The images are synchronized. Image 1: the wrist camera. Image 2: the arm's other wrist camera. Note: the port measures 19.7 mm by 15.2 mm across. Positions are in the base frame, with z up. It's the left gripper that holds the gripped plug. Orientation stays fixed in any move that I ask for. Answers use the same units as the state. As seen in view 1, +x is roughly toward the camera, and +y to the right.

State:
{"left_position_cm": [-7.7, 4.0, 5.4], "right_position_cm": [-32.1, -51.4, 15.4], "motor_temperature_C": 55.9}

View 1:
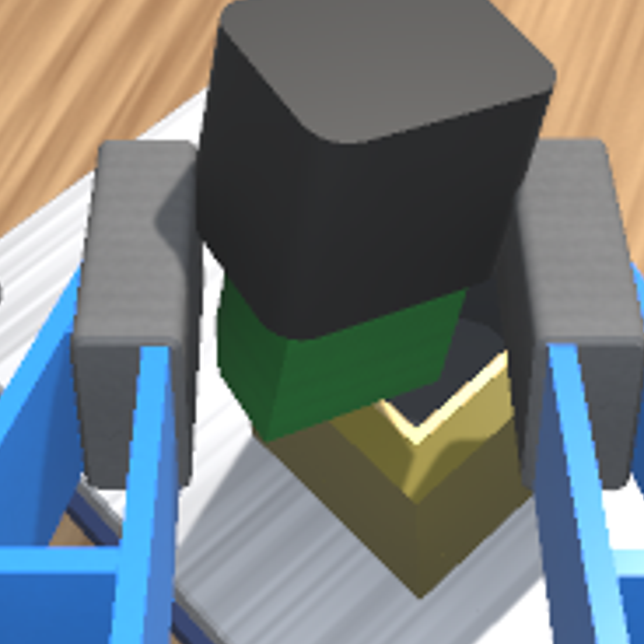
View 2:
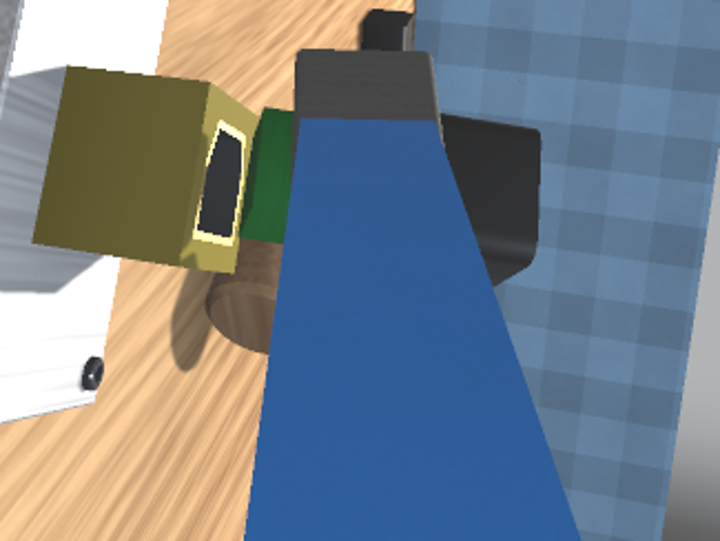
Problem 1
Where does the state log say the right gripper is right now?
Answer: [-32.1, -51.4, 15.4]
